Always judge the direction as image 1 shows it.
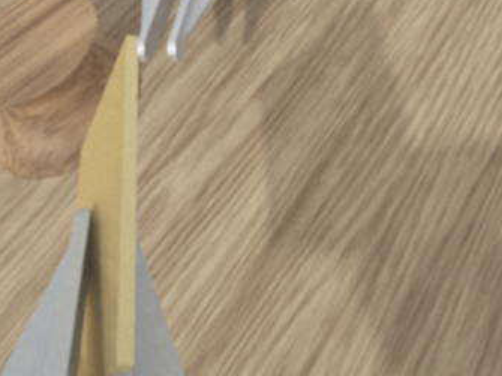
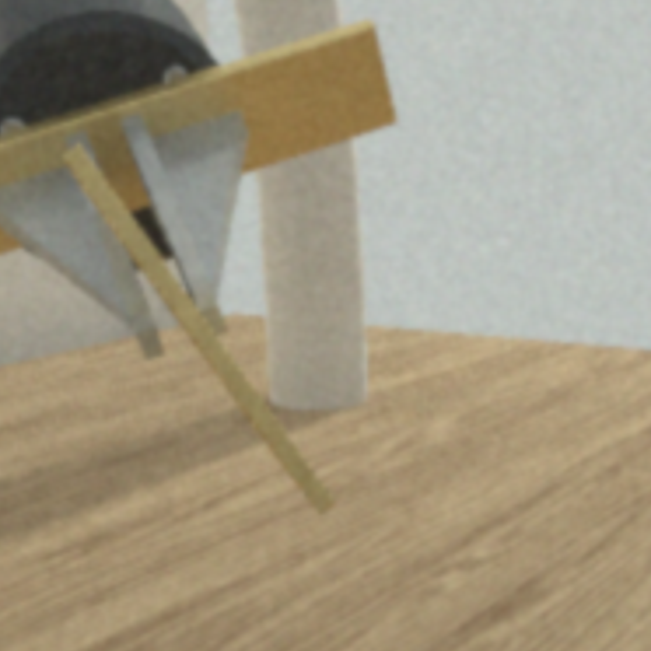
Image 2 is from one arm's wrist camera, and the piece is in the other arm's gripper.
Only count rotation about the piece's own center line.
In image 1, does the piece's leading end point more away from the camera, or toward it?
Away
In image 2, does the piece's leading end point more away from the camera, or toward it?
Toward
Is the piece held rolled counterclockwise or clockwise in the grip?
Clockwise
